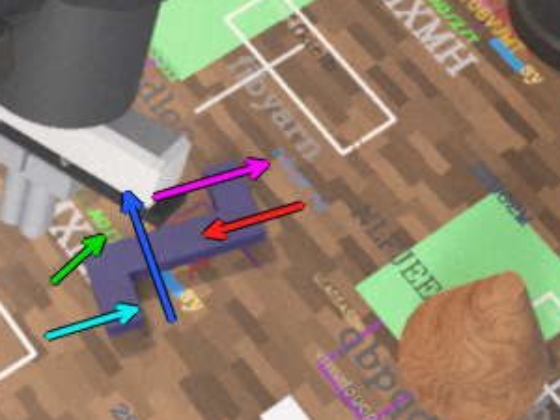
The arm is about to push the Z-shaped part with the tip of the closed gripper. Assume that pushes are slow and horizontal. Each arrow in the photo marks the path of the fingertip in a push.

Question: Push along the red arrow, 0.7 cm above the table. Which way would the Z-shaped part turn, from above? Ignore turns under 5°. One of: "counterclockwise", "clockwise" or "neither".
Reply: neither
